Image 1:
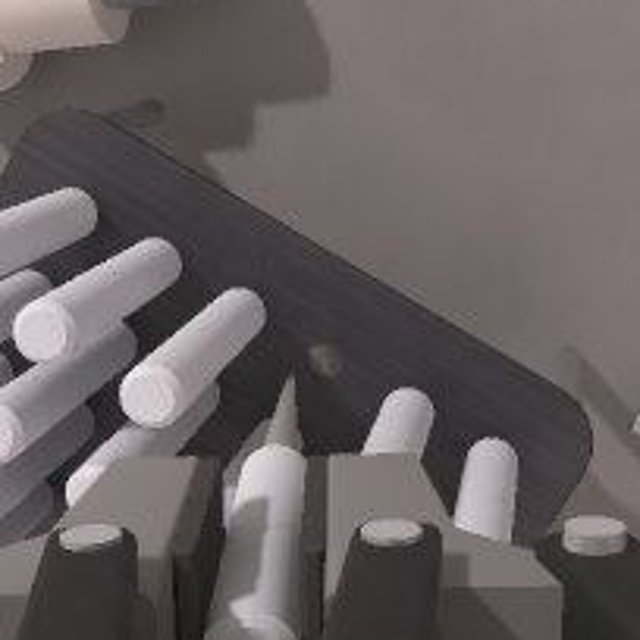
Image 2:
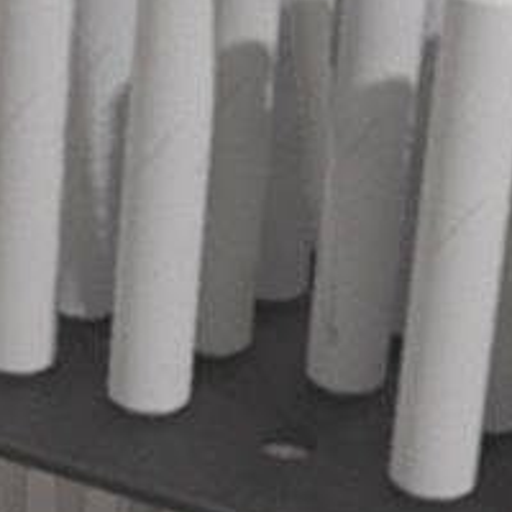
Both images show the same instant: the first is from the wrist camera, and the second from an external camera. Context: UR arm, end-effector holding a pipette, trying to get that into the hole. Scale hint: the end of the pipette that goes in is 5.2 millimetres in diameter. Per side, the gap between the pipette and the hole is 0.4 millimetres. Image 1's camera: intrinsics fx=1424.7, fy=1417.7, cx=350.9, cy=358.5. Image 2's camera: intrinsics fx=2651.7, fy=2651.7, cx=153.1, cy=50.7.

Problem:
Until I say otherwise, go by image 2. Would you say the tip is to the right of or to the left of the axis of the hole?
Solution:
right
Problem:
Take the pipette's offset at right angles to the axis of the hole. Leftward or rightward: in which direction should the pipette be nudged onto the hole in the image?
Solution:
Leftward
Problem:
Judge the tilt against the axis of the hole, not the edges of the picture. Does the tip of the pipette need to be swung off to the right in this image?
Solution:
No.
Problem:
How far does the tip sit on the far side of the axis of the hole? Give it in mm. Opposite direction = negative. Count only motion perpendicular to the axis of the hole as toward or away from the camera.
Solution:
0.5
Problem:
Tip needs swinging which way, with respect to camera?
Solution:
Toward the camera.
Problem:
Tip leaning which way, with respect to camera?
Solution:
Away from the camera.
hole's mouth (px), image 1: [325, 361]
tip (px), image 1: [290, 378]
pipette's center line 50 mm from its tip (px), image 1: [277, 473]
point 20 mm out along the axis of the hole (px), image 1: [302, 395]
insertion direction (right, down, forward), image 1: [0.14, -0.24, 0.96]
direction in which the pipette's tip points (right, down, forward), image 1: [-0.01, -0.21, 0.98]
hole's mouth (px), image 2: [286, 442]
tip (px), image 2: [330, 343]
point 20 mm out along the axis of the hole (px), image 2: [304, 257]
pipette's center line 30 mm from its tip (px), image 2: [313, 59]
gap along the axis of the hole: 11.0 mm
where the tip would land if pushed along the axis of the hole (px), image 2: [320, 443]
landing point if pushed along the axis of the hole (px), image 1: [303, 360]
